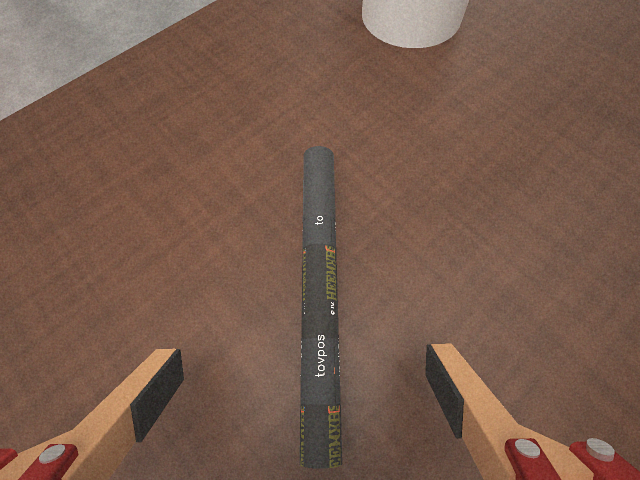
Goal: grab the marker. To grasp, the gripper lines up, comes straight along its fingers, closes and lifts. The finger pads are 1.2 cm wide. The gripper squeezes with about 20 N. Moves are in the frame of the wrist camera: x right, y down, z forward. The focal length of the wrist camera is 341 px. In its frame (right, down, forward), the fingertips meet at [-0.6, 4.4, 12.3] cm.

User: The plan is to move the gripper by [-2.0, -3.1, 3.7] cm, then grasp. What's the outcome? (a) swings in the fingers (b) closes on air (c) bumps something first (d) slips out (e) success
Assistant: e

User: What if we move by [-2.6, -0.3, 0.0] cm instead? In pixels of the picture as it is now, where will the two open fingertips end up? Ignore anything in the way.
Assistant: [110, 356] and [352, 352]
